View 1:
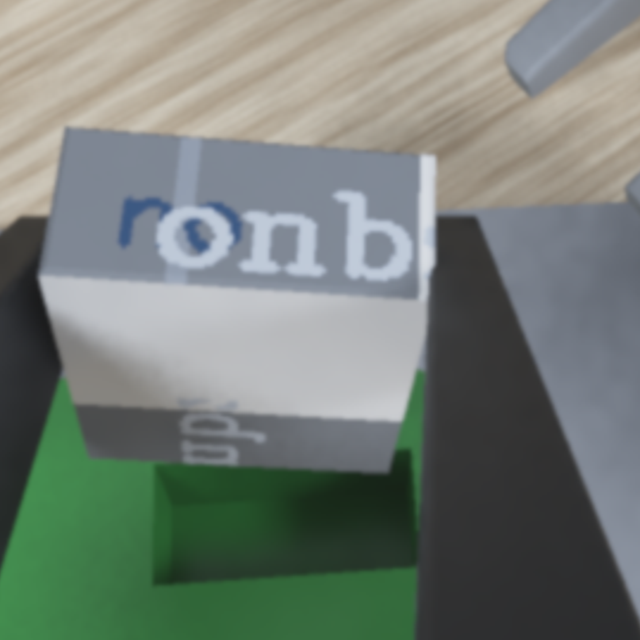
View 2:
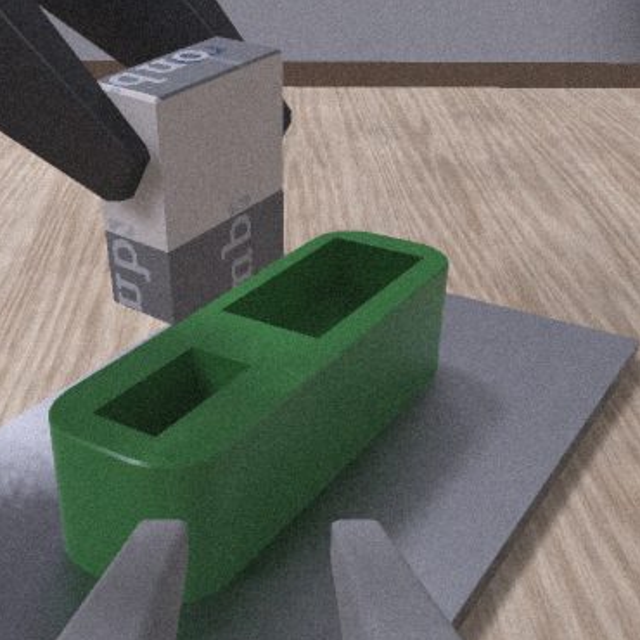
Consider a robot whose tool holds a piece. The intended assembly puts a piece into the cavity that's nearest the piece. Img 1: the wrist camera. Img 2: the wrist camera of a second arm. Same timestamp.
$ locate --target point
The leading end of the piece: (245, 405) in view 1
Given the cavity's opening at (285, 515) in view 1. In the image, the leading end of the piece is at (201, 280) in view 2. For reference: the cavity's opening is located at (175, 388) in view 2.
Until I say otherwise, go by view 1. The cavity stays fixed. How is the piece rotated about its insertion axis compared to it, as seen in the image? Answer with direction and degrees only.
clockwise 5 degrees

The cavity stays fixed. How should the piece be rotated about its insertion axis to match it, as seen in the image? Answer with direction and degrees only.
counterclockwise 5 degrees

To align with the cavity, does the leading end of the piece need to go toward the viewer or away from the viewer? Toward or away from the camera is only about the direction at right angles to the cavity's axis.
Toward

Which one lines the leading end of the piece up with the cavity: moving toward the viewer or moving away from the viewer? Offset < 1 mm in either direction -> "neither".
Toward

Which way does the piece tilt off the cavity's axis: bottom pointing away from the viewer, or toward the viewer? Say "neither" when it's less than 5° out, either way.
neither

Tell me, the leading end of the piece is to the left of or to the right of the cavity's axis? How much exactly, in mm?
Left, 2 mm

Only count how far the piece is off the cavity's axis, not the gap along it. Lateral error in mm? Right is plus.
-2 mm

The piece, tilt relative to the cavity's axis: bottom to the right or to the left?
Left
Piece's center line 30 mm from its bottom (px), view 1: (246, 267)
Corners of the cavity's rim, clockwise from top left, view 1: (153, 464), (411, 448), (420, 567), (151, 586)
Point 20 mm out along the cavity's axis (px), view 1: (275, 459)
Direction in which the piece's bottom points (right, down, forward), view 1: [-0.14, 0.48, 0.87]
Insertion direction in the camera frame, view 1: [-0.06, 0.45, 0.89]
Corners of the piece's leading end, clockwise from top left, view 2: (118, 302), (225, 240), (279, 258), (174, 326)
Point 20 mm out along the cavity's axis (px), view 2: (170, 297)
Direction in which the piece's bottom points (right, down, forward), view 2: [0.02, 0.81, 0.58]
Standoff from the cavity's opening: 24 mm
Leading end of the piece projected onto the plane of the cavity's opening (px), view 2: (205, 389)
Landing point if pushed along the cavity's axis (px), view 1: (260, 476)

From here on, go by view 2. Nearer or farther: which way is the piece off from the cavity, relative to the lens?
Nearer

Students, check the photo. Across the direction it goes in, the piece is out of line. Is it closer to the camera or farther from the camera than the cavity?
Closer

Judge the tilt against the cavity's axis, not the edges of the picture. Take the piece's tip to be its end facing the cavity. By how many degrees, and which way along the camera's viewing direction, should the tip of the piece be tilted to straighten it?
5° toward the camera

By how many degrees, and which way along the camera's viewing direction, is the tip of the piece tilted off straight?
5° away from the camera
